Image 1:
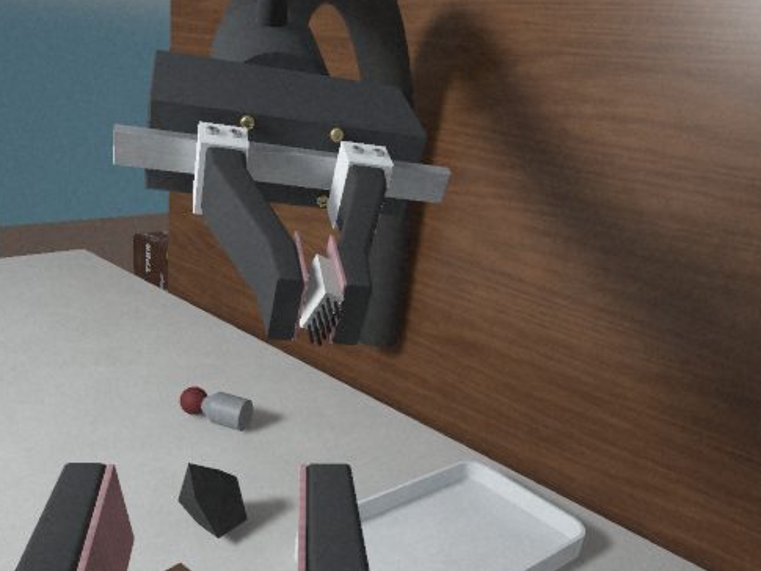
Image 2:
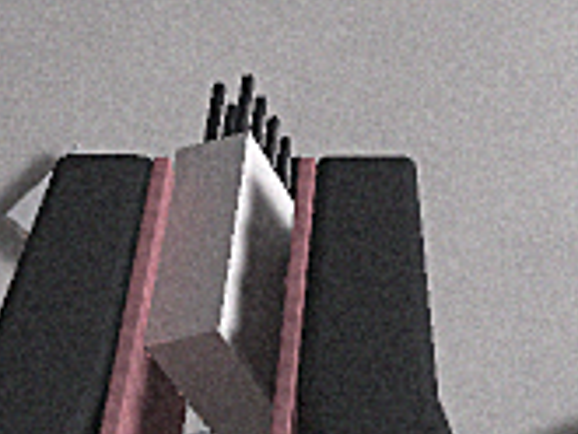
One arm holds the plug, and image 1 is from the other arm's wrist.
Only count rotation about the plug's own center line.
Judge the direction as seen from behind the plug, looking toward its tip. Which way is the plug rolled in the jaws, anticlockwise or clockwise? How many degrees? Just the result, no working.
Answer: 19 degrees anticlockwise
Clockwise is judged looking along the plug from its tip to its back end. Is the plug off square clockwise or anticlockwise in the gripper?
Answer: clockwise
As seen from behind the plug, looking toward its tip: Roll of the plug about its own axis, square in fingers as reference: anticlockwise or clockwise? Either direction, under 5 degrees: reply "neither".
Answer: anticlockwise
